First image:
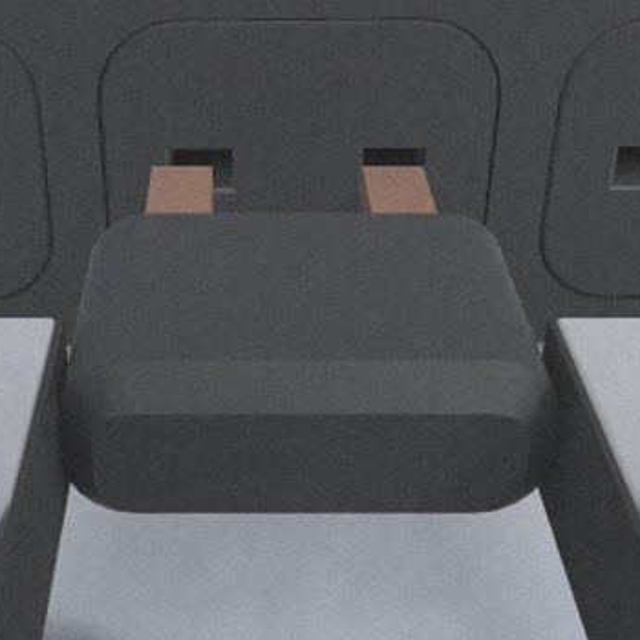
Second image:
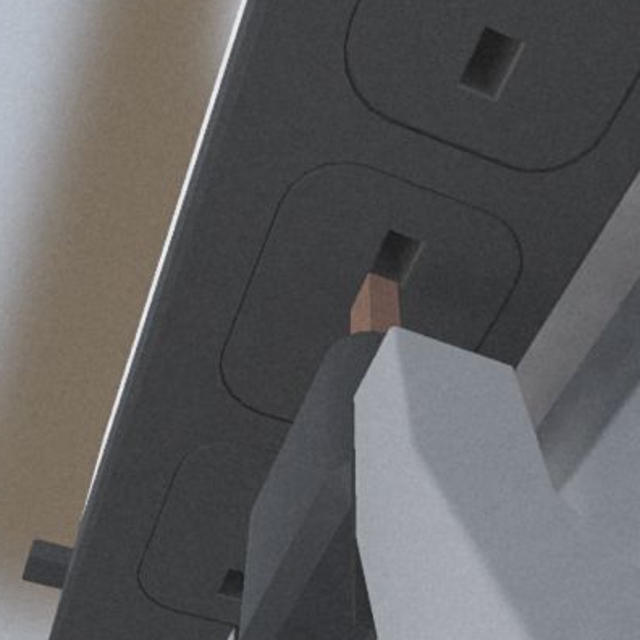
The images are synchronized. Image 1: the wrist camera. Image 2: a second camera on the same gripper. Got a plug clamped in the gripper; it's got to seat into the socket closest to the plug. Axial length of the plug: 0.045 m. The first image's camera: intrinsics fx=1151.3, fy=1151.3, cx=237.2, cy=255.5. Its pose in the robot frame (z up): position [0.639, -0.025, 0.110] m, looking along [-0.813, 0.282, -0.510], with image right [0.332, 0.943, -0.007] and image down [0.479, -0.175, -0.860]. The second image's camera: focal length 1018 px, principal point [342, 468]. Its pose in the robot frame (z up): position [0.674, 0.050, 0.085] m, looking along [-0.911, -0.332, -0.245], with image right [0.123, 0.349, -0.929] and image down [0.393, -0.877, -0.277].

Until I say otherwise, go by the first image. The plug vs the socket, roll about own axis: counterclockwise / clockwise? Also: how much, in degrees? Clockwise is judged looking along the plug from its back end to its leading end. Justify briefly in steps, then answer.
Across its leading end, its midline runs from [153, 181] to [420, 181]
Matched to the socket, that would run from [153, 182] to [420, 180]
So it's rolled about 0°
=> 0 degrees
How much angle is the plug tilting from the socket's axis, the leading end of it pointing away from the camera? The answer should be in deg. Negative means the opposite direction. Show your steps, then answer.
If it were straight, the plug would be seen about 27° from end-on
It's seen about 27° from end-on
Its back end leans 27 - 27 = 0°
=> 0
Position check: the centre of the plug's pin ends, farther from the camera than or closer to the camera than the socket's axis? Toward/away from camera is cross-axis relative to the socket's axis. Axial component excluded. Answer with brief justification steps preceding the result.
The first image: leading end at [286, 181], socket at [297, 169]
The second image: leading end at [342, 357], socket at [365, 320]
Let g be the gap along the axis, d the offset away from the first image's camera, and s the offset to the right in the first image
s ≈ -1.3 mm
In the first image it looks 1.1 mm out along the axis: 0.45 g + 0.89 d + 0.01 s = 1.1
In the second image it looks -3.4 mm across the axis (right is positive): 0.95 d + 0.32 s = -3.4
Solving: g = 8.7 mm, d = -3.1 mm
=> closer
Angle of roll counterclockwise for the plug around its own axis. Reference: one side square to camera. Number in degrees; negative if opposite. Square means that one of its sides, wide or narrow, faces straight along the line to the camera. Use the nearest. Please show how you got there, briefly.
Across its leading end, its midline runs from [153, 181] to [420, 181]
Square to the camera, that would run from [154, 192] to [420, 170]
So it's rolled about 5° clockwise
=> -5
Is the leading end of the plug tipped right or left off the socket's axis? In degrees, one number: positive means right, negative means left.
0
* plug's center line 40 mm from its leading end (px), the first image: [306, 421]
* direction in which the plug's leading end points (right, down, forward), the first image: [0.00, -0.51, 0.86]
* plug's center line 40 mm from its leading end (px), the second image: [342, 568]
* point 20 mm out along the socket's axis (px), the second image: [367, 405]
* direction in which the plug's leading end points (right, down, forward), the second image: [0.00, -0.66, 0.75]
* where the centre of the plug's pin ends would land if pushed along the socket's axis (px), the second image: [342, 322]
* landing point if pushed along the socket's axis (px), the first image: [283, 146]
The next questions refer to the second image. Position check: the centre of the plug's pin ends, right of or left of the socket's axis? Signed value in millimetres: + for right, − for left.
-3.4
